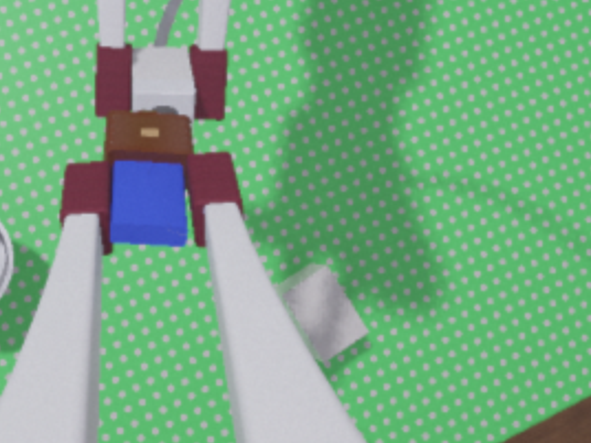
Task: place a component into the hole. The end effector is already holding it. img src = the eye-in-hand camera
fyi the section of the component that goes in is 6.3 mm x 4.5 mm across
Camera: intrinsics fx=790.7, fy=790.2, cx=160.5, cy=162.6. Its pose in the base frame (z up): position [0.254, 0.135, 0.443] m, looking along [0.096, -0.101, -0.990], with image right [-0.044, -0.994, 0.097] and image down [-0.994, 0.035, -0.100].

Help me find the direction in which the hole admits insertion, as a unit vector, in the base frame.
[0.59, -0.06, -0.80]
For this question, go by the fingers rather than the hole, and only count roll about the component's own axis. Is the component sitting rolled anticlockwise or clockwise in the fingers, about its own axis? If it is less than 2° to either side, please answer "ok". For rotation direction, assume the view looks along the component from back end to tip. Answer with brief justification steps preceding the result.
Across its tip, its midline runs from [131, 118] to [163, 120]
Square in the fingers, that would run from [131, 120] to [163, 118]
So it's rolled about 9° clockwise
Answer: clockwise
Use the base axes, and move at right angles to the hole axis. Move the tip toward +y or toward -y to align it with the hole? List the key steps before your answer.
Move to the right ≈ 3.3 mm, along [0.04, -0.99, 0.10]
Move away from the viewer ≈ 3.4 mm, along [-0.81, -0.09, -0.59]
y: 3.3 × -0.99 + 3.4 × -0.09 = -3.6 mm
Answer: -y
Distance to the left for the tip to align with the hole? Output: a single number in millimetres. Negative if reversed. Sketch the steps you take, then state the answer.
Tip at [147, 119], hole at [163, 116]
Gap along the axis ≈ 7.2 mm
Pushed straight in, it lands at [146, 103]
Its miss has a component of 16.0 px to the left
Scale that way ≈ 4.83 px/mm
Offset = 16.0 / 4.83 = 3.3 mm
Answer: -3.3
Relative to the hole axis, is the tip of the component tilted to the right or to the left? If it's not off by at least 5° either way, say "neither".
neither
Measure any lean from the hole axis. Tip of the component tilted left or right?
Right
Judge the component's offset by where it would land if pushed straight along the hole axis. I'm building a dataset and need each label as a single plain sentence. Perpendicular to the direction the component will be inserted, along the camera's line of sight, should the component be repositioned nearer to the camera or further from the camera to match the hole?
It should be repositioned further from the camera.
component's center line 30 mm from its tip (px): [148, 206]
